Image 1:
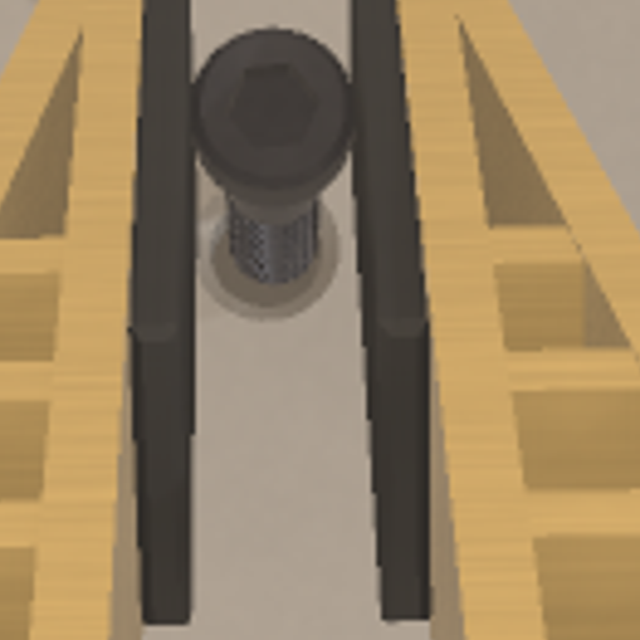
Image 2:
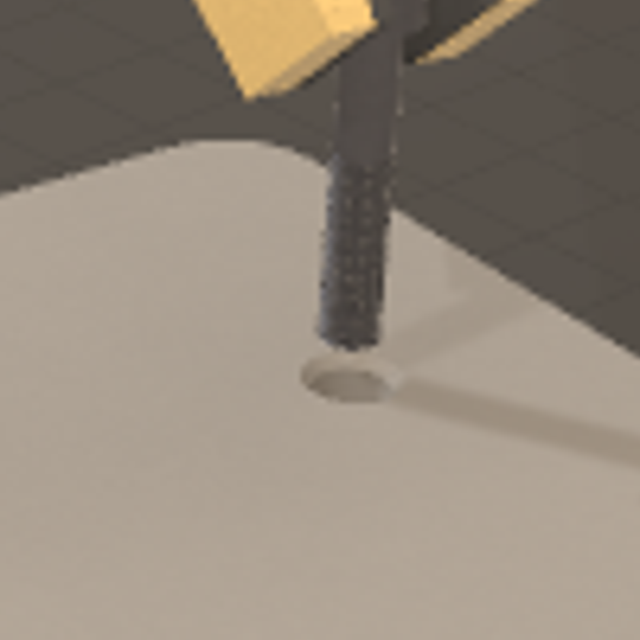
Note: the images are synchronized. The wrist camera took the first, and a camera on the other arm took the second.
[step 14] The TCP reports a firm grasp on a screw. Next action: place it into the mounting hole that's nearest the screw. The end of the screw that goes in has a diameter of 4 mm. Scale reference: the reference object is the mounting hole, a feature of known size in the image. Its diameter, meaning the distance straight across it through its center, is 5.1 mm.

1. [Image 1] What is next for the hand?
It's lined up and straight, so slide it straight in.
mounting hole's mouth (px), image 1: (266, 247)
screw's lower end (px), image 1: (273, 242)
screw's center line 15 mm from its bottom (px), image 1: (273, 165)
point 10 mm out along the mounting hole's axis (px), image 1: (264, 199)
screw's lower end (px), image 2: (348, 336)
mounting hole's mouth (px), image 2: (353, 377)
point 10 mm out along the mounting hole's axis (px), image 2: (365, 233)
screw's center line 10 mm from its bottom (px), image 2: (360, 190)
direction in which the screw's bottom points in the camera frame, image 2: [-0.08, 0.84, 0.53]
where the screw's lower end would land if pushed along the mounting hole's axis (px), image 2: (345, 376)
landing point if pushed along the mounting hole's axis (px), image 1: (273, 254)
